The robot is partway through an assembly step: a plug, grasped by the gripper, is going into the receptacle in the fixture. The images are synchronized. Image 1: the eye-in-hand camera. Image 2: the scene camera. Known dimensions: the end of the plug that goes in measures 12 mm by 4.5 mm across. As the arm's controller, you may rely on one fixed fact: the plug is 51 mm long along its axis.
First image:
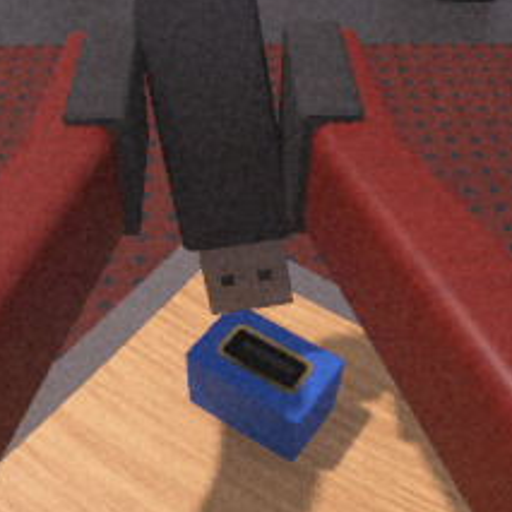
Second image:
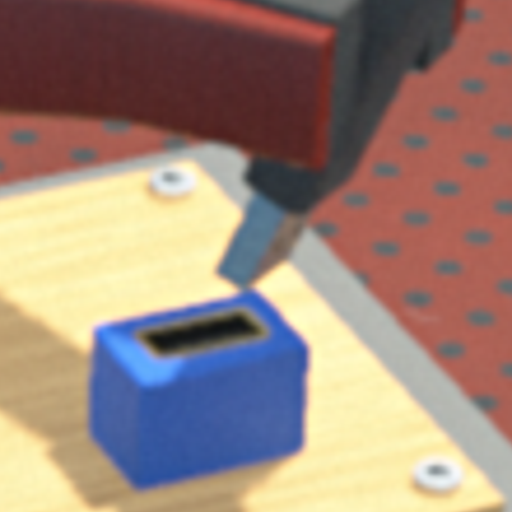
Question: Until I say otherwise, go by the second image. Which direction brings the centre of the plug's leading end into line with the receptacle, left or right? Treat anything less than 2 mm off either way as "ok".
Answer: Left
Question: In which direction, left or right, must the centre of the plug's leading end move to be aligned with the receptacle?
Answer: Left
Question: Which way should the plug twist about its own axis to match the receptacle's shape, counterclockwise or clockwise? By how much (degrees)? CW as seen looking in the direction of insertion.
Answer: Clockwise, 37°
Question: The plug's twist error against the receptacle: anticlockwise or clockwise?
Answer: The twist error is anticlockwise.
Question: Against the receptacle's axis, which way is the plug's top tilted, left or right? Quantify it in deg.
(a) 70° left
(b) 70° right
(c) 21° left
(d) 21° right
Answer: d
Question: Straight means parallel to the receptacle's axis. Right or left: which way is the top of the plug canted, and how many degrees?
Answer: Right, 21 degrees
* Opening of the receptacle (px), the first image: (265, 358)
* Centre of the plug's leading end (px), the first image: (252, 301)
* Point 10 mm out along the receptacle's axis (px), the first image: (267, 320)
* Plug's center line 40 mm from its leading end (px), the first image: (202, 39)
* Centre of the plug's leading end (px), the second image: (249, 267)
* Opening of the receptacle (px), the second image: (202, 334)
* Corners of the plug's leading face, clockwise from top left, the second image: (209, 273), (255, 239), (288, 262), (243, 296)
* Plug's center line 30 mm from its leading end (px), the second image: (364, 48)
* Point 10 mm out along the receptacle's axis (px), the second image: (206, 256)
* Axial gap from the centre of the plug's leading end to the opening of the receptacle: 8.9 mm
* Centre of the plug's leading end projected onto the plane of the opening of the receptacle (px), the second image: (245, 336)
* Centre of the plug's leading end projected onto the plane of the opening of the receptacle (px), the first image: (250, 335)
